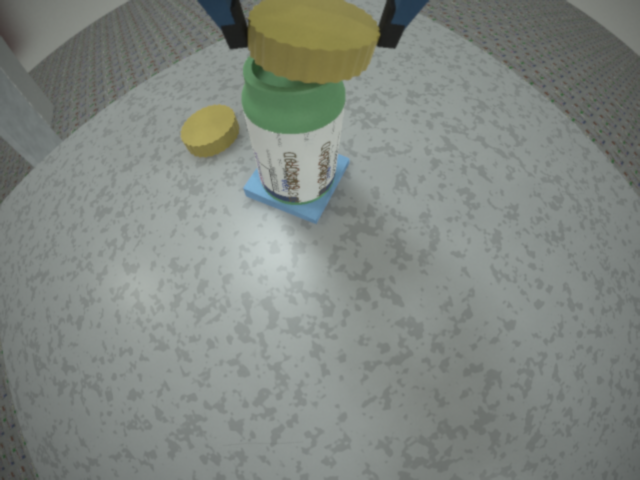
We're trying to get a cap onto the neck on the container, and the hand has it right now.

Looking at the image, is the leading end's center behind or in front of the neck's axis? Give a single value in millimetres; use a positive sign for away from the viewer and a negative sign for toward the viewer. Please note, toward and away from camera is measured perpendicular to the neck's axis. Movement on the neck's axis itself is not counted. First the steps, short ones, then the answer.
Leading end at (310, 47), neck at (292, 62)
Gap along the axis ≈ 14.5 mm
Pushed straight on, it lands at (309, 72)
Its miss has a component of 10.7 px toward the viewer
Scale that way ≈ 1.21 px/mm
Offset = 10.7 / 1.21 = 8.8 mm
So: -8.8

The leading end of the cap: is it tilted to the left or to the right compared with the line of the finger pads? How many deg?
left, 7°

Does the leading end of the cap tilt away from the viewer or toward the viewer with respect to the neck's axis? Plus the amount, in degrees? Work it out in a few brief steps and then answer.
If it were straight, the cap would be seen about 57° from end-on
It's seen about 58° from end-on
Its back end leans 58 - 57 = 1° away from the viewer, so its leading end points toward the viewer
So: toward, 1°

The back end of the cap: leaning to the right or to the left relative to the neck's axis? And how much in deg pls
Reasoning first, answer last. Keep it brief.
Leading end at (310, 47)
10 mm back along its center line: (313, 27)
If it were straight, that would be at (310, 27)
The difference has a component of 2.9 px to the right
At about 2.5 px/mm, that's 2.9 / 2.5 = 1.2 mm
Its back end leans asin(1.2 / 10) = 7° that way, so its leading end points to the left
So: right, 7°

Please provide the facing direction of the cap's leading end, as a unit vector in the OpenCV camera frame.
[-0.17, 0.35, 0.92]
